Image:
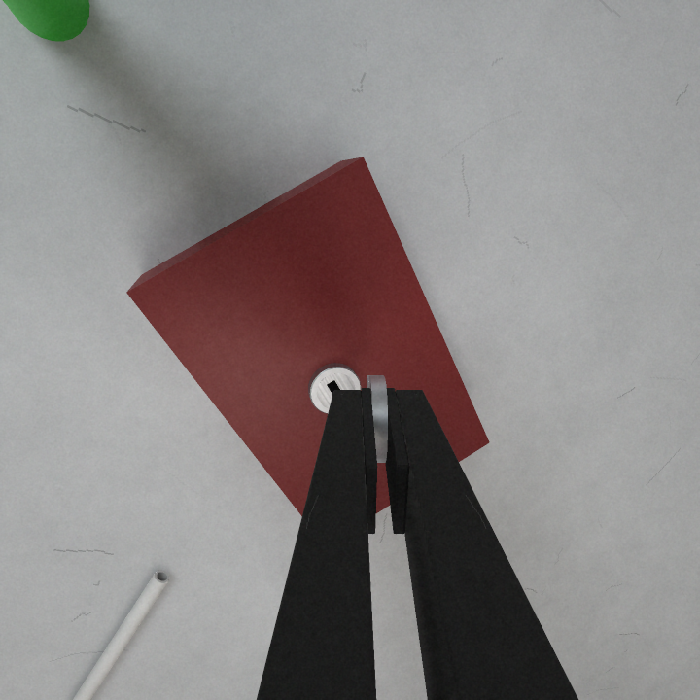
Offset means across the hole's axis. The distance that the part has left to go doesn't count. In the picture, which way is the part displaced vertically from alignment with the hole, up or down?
Up

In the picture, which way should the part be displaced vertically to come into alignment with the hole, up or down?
Down

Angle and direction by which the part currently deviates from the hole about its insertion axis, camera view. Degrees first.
29° clockwise

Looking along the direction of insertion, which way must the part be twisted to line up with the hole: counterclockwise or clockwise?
counterclockwise

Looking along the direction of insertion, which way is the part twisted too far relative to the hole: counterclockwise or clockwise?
clockwise

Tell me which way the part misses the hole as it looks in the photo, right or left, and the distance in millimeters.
Right, 10 millimeters

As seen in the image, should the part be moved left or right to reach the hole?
Left

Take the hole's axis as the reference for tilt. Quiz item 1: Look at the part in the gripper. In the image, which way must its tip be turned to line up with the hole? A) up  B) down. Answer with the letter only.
A

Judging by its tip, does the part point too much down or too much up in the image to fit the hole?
down

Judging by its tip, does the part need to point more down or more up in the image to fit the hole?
up

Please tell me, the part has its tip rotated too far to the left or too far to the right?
Too far to the right.

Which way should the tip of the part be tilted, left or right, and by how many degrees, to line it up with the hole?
Left, 15 degrees
